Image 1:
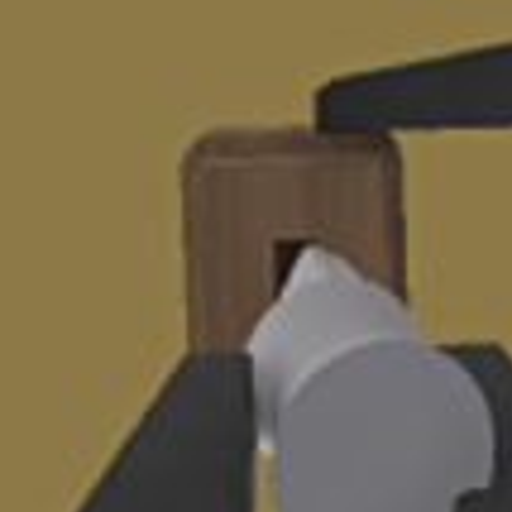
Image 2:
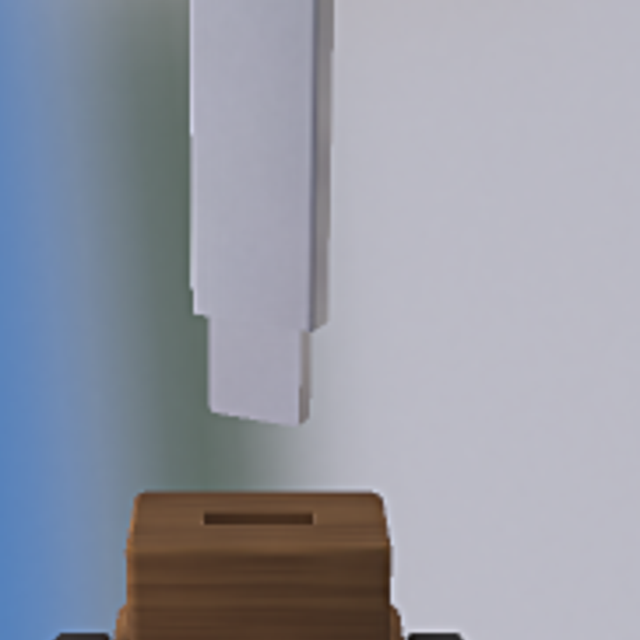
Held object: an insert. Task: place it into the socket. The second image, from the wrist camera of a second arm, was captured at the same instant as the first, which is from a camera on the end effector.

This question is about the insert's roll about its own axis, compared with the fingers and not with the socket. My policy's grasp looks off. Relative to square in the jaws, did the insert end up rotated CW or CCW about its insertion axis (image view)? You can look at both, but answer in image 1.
CW
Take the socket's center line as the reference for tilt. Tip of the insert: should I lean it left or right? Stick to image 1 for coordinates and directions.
Right.
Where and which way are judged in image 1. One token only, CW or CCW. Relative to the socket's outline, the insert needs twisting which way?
CCW
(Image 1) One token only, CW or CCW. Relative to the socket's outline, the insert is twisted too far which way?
CW
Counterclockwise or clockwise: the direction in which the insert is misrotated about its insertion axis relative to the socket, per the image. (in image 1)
clockwise
